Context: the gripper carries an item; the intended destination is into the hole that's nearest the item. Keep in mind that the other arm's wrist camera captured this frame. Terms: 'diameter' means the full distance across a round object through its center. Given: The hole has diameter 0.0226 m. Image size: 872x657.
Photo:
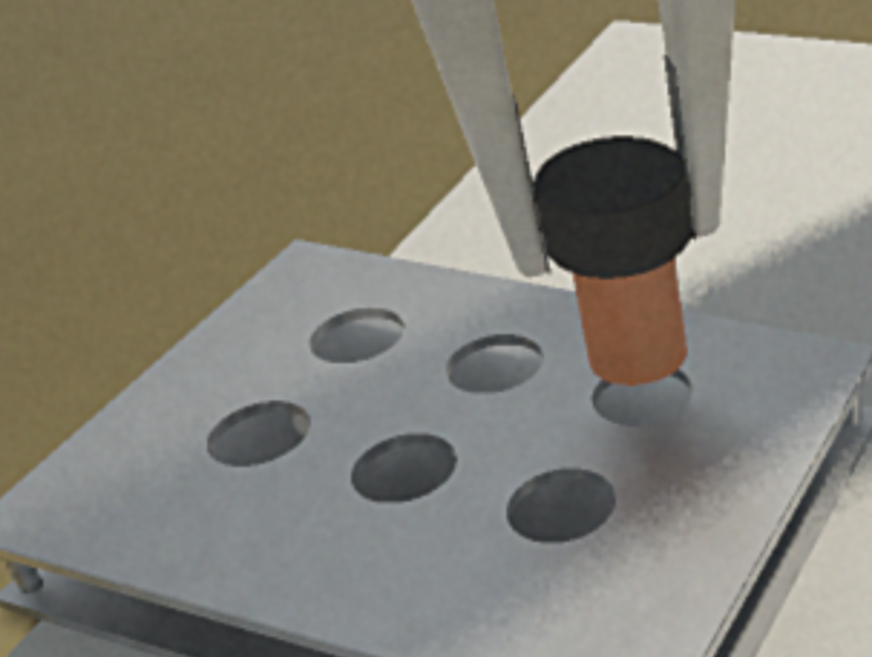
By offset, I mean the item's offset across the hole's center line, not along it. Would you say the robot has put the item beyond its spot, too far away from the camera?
No
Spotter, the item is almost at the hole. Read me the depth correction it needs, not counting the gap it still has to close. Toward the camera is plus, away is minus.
-2.9 mm
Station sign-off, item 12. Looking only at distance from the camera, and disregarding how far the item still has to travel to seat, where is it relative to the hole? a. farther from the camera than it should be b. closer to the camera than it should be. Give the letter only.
b
